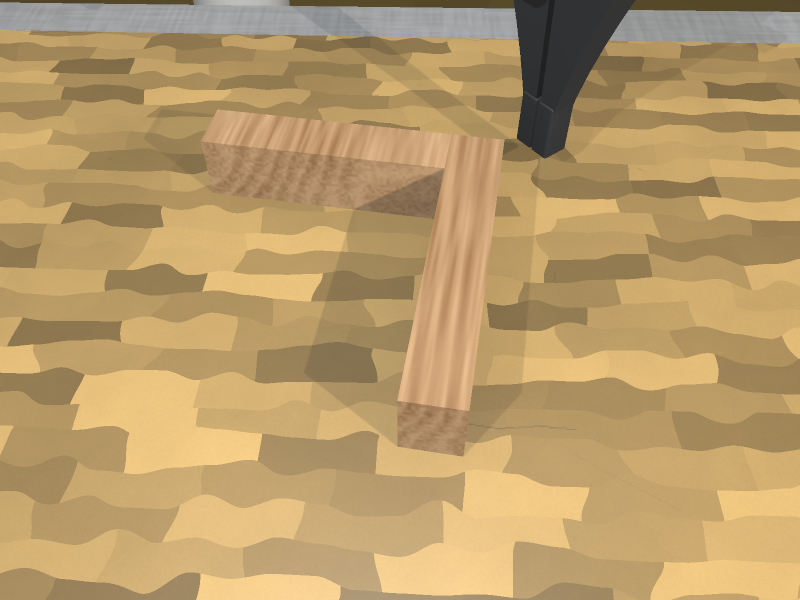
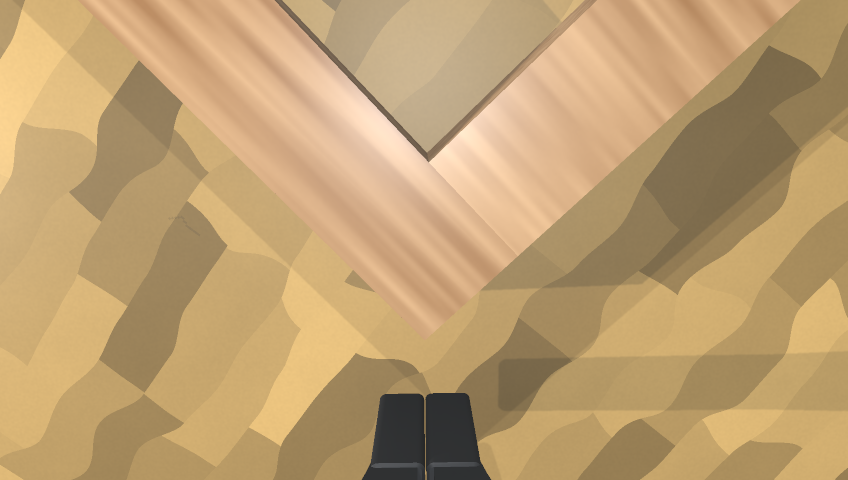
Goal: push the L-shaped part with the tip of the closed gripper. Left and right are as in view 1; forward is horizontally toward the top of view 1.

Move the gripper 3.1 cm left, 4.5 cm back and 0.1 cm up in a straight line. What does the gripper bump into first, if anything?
The L-shaped part
